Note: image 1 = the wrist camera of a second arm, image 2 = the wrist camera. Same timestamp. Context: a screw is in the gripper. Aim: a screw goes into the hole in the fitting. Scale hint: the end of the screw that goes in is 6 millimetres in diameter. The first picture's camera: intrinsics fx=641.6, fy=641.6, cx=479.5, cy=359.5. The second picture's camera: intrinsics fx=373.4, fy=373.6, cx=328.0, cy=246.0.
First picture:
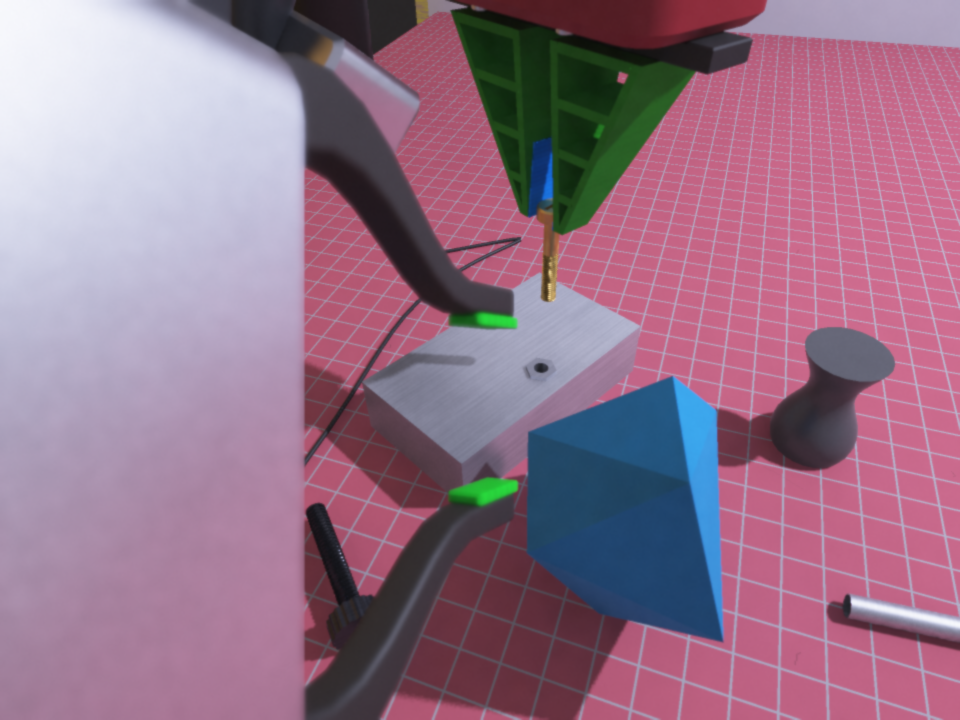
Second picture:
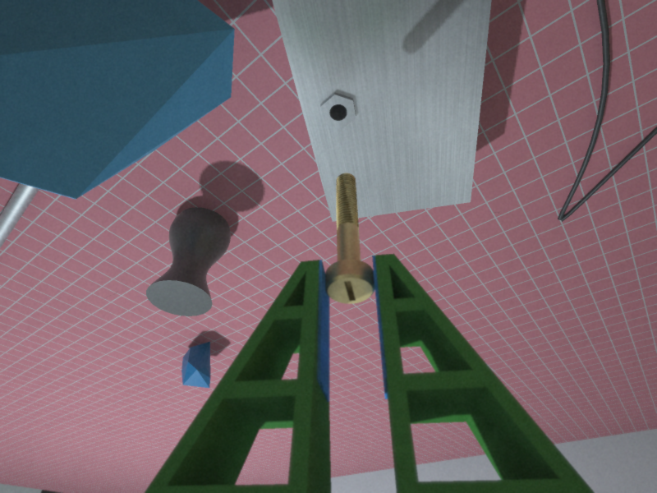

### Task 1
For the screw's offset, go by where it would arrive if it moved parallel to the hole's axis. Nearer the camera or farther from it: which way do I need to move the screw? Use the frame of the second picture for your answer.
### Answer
Nearer the camera.

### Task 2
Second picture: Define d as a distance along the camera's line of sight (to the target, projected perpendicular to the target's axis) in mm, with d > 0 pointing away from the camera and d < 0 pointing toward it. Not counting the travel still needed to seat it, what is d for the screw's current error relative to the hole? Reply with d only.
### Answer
3

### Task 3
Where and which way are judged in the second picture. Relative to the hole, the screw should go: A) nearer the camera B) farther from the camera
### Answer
A

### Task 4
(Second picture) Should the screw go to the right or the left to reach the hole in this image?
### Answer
The left

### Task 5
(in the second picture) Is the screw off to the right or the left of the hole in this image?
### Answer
The right

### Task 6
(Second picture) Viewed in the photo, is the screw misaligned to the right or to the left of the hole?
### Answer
Right
